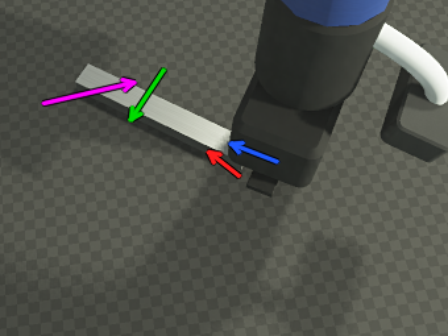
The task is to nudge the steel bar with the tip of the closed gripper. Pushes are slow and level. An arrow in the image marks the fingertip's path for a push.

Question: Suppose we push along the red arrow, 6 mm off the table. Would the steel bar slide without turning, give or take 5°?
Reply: Yes

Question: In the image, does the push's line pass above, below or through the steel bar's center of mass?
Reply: Through it

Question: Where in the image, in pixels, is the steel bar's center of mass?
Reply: (162, 115)

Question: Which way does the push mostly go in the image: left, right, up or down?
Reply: left

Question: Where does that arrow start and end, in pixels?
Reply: From (239, 176) to (208, 152)
